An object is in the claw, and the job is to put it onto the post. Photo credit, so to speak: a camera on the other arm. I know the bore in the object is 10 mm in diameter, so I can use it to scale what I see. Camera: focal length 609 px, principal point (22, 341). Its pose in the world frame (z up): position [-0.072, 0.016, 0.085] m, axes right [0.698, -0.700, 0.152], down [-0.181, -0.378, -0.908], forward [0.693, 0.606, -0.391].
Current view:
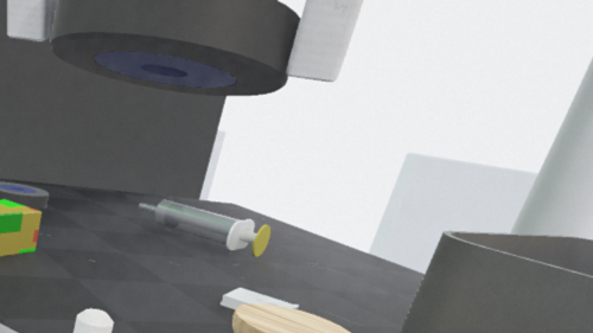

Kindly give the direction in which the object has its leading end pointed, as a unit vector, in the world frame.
[-0.11, -0.07, -0.99]

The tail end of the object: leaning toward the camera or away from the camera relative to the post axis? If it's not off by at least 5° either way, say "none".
away

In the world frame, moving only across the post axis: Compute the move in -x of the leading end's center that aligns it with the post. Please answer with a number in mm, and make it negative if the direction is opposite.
9.0

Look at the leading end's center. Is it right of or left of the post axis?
right

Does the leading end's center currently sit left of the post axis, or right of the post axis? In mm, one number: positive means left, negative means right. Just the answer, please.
-2.8

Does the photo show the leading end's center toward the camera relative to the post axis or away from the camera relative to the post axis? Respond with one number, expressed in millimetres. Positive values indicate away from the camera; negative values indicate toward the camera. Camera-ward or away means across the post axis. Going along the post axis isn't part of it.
9.0

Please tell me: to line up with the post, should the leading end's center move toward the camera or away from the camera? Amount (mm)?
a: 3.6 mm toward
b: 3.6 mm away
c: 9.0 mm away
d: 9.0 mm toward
d

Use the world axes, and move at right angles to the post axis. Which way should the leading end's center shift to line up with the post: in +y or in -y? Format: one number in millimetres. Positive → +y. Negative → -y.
-2.6

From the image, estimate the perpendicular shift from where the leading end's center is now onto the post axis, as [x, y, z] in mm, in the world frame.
[-9.0, -2.6, 0.0]

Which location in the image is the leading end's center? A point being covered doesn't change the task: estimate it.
(163, 70)

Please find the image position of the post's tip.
(96, 313)

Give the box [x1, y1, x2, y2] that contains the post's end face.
[85, 308, 107, 317]

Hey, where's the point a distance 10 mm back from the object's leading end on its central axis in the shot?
(175, 17)

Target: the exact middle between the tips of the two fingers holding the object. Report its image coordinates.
(168, 48)

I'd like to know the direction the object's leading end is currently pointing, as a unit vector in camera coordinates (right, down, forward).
[-0.18, 0.95, 0.27]

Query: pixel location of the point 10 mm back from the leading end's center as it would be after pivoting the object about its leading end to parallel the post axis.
(175, 16)

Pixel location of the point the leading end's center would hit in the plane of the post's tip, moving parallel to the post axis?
(111, 303)
